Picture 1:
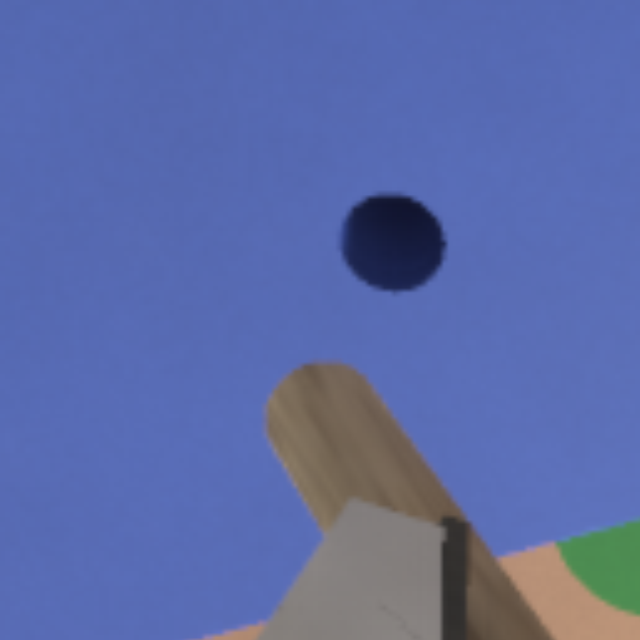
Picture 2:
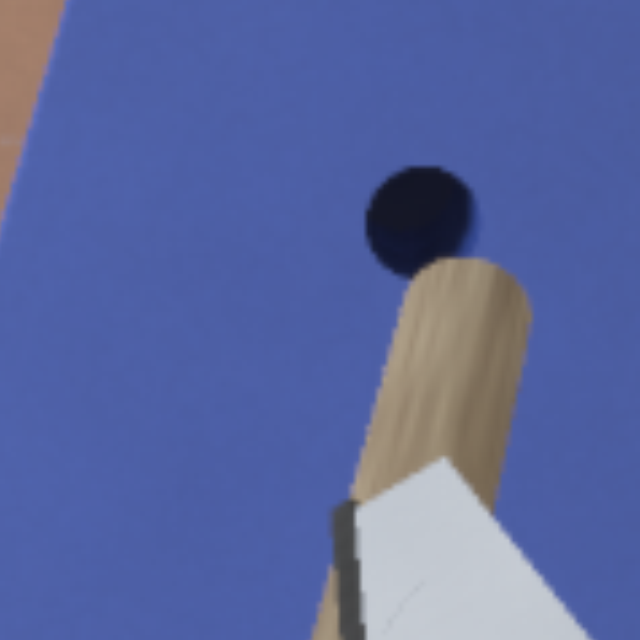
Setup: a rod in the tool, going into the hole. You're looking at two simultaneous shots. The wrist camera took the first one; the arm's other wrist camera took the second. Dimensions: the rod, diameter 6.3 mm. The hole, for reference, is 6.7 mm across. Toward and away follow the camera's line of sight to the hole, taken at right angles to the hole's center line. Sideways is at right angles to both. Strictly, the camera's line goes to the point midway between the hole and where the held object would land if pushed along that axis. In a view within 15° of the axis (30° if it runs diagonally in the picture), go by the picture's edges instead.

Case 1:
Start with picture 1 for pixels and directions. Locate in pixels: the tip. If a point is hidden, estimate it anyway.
(321, 415)

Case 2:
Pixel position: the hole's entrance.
(392, 243)

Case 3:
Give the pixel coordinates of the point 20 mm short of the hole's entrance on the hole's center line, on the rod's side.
(338, 376)

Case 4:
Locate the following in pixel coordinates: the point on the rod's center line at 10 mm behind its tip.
(366, 484)

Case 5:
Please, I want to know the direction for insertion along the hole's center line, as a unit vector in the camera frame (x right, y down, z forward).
[0.13, -0.43, 0.89]

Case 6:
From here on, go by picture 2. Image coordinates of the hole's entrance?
(422, 223)

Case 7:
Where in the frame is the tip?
(467, 313)

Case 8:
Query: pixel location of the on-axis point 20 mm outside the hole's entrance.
(446, 274)

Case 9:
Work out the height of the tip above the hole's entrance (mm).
27.0

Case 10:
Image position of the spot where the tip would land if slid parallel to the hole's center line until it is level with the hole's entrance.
(431, 237)

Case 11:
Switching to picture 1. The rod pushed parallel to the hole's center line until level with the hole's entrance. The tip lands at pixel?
(397, 229)

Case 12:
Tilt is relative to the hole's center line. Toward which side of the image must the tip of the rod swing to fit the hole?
Right

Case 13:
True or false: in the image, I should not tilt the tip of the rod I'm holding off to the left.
True

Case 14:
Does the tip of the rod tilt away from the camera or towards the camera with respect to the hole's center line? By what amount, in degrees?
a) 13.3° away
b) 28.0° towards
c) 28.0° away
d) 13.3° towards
a

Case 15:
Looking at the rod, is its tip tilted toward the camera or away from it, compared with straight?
away

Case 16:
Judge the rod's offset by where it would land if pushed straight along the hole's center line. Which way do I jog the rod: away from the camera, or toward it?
away

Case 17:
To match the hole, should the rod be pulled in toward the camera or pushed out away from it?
Pushed out

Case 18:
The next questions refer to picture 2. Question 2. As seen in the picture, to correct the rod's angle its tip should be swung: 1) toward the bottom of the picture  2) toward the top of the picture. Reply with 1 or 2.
1
